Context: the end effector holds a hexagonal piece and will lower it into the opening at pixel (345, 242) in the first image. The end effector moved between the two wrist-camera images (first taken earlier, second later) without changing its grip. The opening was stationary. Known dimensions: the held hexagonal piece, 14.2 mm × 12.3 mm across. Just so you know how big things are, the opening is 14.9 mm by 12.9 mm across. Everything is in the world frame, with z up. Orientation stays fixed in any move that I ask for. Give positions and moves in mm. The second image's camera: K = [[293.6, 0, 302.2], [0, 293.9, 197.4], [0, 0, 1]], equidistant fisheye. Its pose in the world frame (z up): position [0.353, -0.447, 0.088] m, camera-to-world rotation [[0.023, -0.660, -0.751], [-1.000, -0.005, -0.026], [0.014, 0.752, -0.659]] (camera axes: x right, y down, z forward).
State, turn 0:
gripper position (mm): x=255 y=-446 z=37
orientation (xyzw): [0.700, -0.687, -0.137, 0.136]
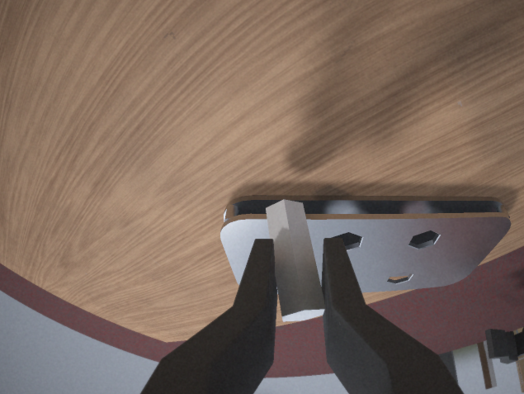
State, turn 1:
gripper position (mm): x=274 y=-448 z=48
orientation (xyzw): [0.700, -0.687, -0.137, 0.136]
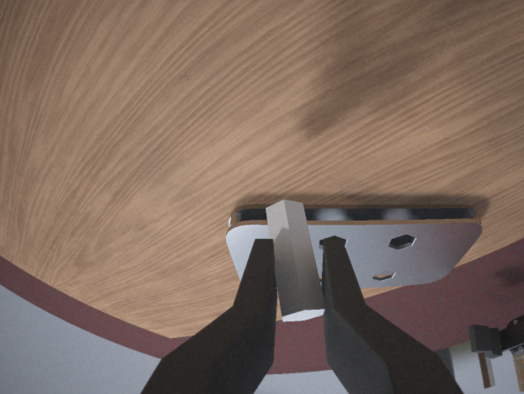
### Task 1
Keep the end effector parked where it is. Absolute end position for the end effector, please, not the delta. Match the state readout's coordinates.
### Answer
x=274 y=-448 z=48
